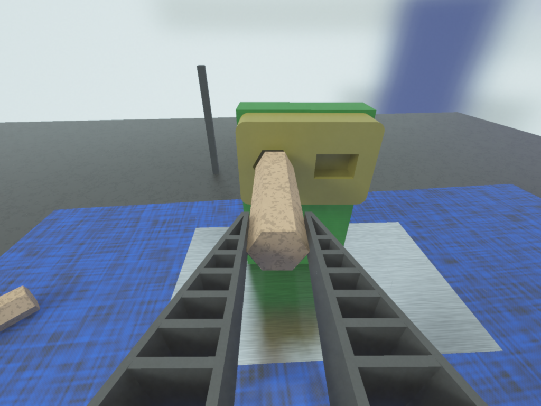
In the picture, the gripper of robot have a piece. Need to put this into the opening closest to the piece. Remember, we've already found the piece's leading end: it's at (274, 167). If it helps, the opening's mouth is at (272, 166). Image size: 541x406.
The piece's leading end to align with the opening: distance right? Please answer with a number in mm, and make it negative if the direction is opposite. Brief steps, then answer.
Tip at (274, 167), opening at (272, 166)
Gap along the axis ≈ 5.7 mm
Pushed straight in, it lands at (274, 164)
Its miss has a component of 1.9 px right
Scale that way ≈ 1.06 px/mm
Offset = 1.9 / 1.06 = 1.8 mm
=> -1.8

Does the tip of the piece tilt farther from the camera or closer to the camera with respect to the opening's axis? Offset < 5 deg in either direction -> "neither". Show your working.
If it were straight, the piece would be seen about 25° from end-on
It's seen about 25° from end-on
Its back end leans 25 - 25 = 0°
=> neither

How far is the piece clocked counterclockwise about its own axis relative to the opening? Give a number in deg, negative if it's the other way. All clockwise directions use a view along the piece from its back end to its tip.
0

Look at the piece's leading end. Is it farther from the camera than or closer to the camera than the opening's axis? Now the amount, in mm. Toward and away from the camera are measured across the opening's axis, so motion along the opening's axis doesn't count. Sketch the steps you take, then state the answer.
Tip at (274, 167), opening at (272, 166)
Gap along the axis ≈ 5.7 mm
Pushed straight in, it lands at (274, 164)
Its miss has a component of 2.2 px closer to the camera
Scale that way ≈ 0.98 px/mm
Offset = 2.2 / 0.98 = 2.2 mm
=> 2.2 mm closer

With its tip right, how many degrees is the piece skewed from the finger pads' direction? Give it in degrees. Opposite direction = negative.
0

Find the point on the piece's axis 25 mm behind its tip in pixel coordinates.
(275, 180)

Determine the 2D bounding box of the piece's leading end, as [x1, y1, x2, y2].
[257, 152, 291, 181]

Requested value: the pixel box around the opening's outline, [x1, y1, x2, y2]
[253, 150, 291, 182]

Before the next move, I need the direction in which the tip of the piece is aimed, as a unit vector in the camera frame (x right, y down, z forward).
[-0.01, -0.55, 0.83]

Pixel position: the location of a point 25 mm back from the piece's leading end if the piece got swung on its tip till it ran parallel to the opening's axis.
(275, 180)

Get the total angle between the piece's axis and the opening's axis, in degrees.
0
